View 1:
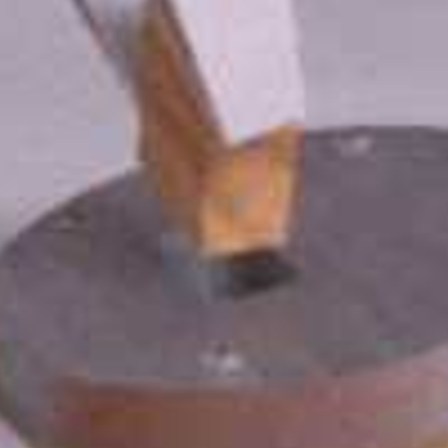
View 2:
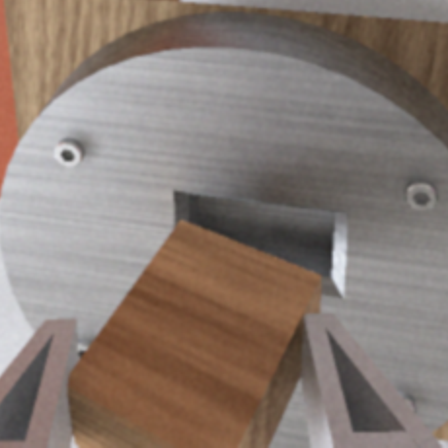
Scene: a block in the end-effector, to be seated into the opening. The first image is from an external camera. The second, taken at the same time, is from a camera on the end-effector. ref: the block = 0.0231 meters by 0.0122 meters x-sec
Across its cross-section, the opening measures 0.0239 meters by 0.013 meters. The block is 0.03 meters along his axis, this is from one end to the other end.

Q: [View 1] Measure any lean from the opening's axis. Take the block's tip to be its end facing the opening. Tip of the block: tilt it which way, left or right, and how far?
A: 12° to the right
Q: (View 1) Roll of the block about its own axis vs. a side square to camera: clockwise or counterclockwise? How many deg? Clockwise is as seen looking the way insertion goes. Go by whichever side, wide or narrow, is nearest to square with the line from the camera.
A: counterclockwise, 25°
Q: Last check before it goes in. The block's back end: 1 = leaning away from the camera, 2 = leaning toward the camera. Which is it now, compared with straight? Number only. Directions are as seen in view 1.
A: 2
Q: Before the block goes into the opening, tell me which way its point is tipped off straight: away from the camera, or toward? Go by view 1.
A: Away
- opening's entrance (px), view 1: (233, 254)
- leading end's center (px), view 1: (210, 203)
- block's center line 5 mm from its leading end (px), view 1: (212, 172)
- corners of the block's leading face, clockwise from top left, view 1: (141, 163), (218, 150), (281, 244), (202, 257)
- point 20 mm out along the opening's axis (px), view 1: (206, 118)
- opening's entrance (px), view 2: (258, 244)
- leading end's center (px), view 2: (250, 272)
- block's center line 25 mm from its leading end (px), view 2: (163, 423)
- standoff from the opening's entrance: 8.2 mm
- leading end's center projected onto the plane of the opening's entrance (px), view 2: (258, 235)
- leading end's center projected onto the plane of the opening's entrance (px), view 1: (221, 258)
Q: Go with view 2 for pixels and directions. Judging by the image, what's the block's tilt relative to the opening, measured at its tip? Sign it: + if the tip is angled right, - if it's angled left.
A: 16°
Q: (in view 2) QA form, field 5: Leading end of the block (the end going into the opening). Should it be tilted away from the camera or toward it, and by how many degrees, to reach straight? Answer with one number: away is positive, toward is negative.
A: 11°
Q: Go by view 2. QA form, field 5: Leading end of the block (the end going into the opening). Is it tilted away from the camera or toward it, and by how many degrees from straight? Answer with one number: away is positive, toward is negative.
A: -11°
